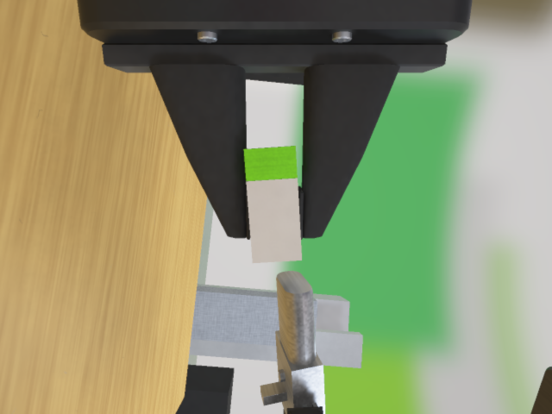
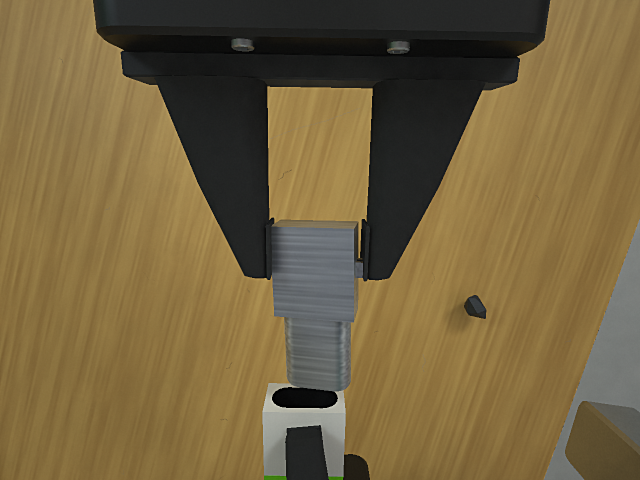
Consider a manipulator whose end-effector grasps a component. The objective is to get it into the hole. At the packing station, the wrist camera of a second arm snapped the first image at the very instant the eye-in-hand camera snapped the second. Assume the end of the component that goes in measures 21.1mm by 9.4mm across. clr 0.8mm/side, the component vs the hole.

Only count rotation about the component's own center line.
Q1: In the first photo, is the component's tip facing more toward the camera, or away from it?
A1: toward
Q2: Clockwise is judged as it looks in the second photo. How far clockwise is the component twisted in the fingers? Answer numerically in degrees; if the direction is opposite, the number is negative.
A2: 12
